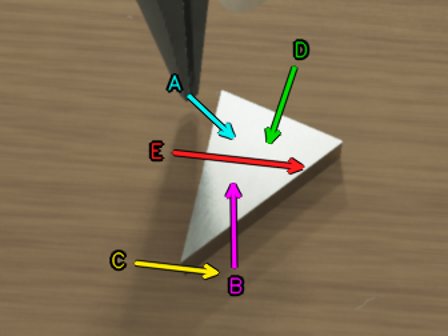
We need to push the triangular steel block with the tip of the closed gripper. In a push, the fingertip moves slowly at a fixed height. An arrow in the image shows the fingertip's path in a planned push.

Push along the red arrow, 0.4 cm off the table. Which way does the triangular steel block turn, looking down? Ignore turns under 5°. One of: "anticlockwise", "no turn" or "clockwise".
clockwise
